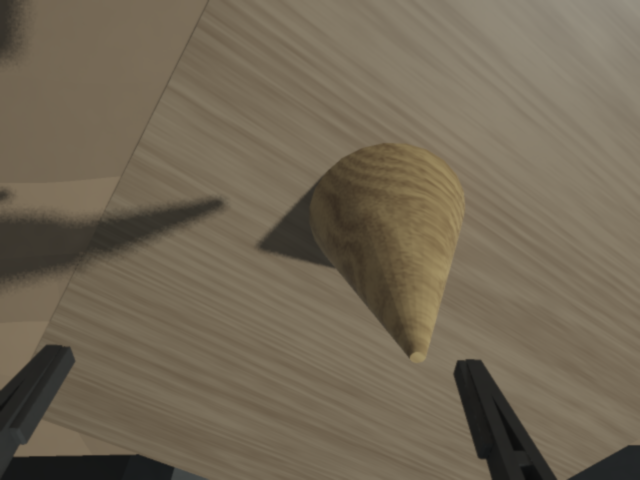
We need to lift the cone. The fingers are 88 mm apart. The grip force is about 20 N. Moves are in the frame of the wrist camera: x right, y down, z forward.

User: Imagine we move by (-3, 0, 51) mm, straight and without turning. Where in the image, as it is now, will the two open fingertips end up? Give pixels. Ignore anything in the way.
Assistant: (146, 315) and (403, 324)

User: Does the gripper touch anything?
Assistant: Yes.
